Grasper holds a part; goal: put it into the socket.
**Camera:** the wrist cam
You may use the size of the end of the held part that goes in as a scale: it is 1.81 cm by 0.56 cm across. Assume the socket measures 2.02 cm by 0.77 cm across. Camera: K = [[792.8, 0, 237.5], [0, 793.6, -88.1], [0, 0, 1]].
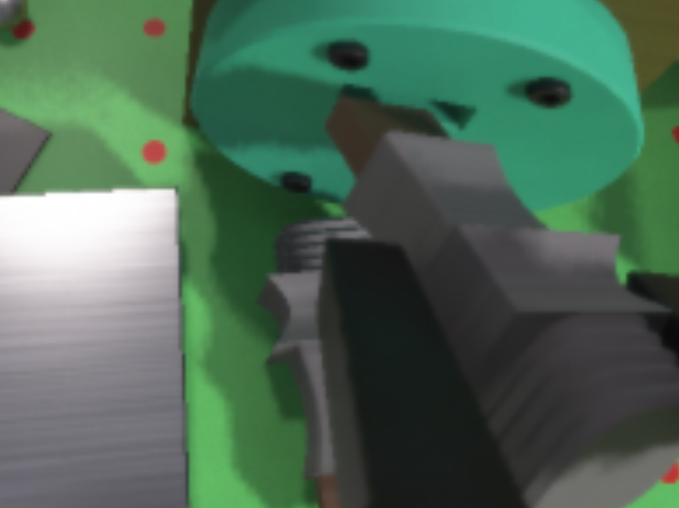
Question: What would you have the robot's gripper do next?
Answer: Swing the part's tail end 30° to the left and 20° further from the camera, pivoting on its tip. Twist it 22° anticlockwise, as seen from its tail end. Shift the part 4.0 mm to the right and 5.0 mm further from the camera. Then push it straight in.
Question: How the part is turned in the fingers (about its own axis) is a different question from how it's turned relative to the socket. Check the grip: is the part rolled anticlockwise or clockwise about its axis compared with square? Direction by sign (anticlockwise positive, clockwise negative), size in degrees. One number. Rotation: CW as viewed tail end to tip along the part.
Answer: -19
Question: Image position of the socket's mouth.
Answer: (403, 108)
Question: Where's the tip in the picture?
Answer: (376, 116)
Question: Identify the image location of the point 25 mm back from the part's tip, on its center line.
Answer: (468, 246)
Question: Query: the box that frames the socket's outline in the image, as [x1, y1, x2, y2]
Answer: [337, 86, 472, 129]
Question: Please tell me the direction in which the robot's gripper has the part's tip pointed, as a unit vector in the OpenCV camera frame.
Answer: [-0.33, -0.46, 0.83]
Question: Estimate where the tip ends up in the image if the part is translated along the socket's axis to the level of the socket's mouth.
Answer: (378, 91)
